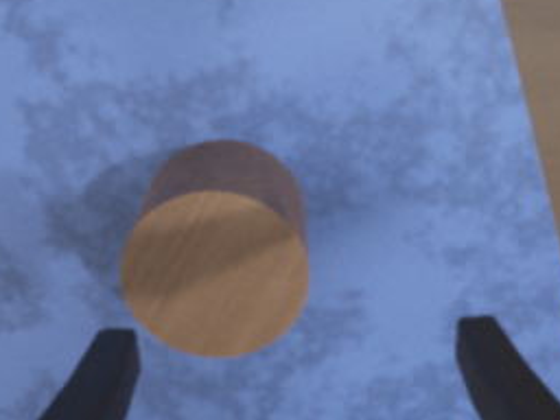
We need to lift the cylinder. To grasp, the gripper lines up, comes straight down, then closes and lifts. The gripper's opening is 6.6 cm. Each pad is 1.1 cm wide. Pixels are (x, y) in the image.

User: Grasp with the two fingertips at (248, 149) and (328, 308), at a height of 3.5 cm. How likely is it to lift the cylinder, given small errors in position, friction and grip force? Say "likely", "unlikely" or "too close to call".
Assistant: unlikely
